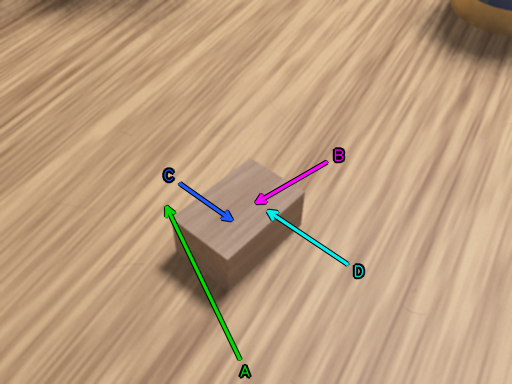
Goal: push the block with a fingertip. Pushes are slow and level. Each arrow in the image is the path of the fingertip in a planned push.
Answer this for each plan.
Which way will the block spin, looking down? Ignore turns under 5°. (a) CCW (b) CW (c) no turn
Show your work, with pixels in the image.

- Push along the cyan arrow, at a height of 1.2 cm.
Center of mass: (239, 221)
Path: (347, 264) to (268, 211)
Looking along the push, its line passes 1.0 cm right of the center of mass.
Pushing on the right turns it counterclockwise.
Answer: a
